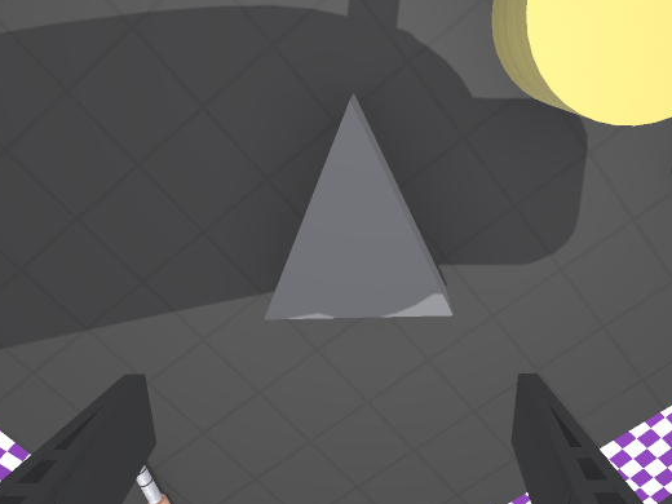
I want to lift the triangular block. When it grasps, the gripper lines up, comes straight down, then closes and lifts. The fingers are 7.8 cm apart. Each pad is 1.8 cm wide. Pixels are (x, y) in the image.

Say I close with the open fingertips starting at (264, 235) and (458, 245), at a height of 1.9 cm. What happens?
It's held firmly, and lifts cleanly.
